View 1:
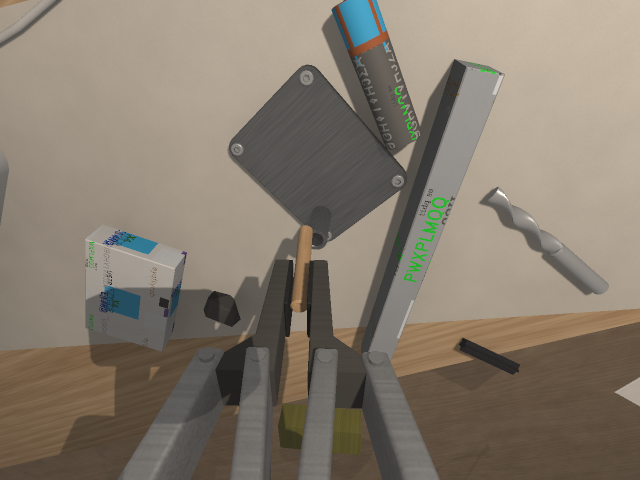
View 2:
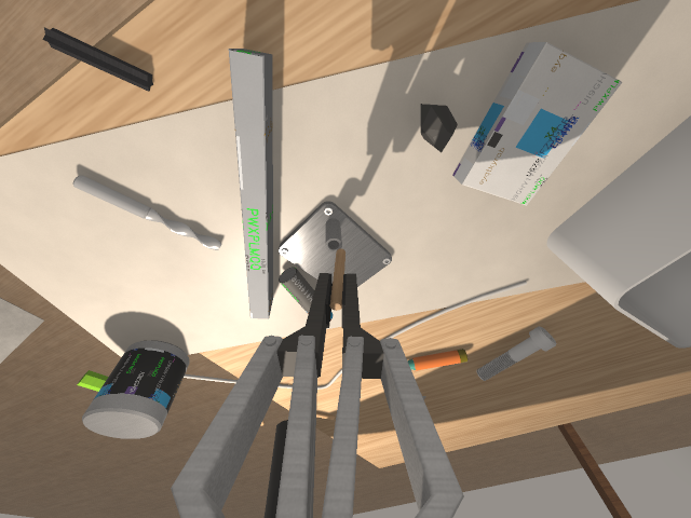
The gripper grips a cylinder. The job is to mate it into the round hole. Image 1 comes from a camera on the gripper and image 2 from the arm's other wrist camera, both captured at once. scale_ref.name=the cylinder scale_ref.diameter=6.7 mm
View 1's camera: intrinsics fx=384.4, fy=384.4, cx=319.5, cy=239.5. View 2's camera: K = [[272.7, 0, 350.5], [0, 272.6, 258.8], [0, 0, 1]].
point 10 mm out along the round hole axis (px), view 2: (334, 254)
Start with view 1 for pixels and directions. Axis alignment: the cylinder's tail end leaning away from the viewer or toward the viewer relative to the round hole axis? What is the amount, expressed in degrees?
away, 2°
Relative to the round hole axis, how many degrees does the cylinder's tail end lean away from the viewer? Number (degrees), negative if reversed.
2
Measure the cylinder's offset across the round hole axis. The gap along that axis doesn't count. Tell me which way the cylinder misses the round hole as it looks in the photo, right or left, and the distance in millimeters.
Left, 6 millimeters
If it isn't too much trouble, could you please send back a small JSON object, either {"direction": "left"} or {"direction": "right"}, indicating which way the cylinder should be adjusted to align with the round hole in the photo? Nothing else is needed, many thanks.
{"direction": "right"}
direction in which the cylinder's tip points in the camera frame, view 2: [0.02, -0.57, 0.82]
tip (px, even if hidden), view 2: (341, 252)
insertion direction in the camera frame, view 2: [-0.07, -0.61, 0.79]
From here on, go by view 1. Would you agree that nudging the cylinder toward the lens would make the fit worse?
Yes
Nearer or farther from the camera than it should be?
nearer
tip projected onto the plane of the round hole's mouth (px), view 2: (340, 251)
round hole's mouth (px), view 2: (333, 245)
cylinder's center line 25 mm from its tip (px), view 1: (303, 261)
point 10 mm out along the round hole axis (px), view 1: (313, 250)
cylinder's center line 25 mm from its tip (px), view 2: (339, 274)
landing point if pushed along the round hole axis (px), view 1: (306, 229)
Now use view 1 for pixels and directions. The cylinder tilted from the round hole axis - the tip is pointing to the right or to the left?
left
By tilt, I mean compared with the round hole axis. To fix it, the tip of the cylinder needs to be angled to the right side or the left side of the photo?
It needs to be angled to the right side.
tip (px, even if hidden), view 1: (305, 230)
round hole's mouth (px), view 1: (315, 240)
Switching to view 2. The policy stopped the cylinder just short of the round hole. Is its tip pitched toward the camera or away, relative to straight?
Its tip is pitched away from the camera.
